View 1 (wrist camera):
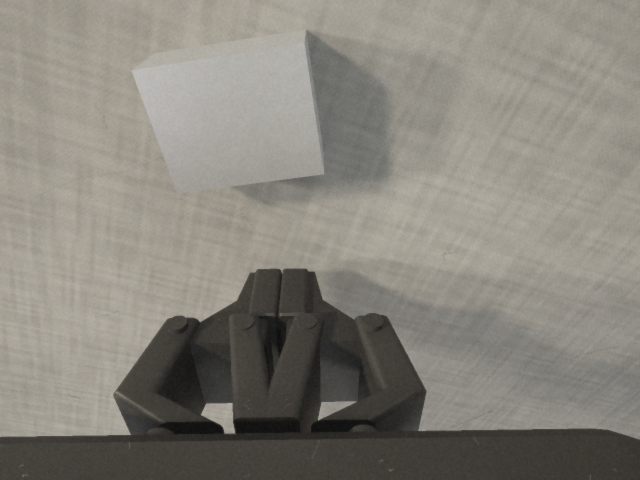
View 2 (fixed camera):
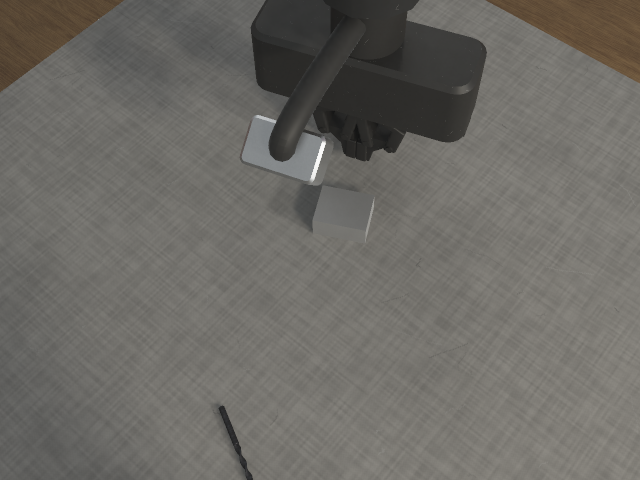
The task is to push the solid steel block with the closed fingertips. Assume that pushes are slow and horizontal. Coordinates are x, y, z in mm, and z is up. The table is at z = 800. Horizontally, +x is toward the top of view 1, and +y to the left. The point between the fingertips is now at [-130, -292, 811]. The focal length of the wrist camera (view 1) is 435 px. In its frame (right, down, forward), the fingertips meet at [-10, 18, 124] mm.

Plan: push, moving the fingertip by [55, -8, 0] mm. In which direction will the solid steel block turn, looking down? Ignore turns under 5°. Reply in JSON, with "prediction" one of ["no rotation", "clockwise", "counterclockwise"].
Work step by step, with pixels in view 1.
The push goes from [284, 302] to [308, 112].
In view 1, it goes mostly up.
The center of mass is at [239, 113]. Projected to the push's height, it's at [237, 118].
The push's line passes right of the center of mass.
Pushing up, right of the center of mass, turns it counterclockwise.
Answer: {"prediction": "counterclockwise"}
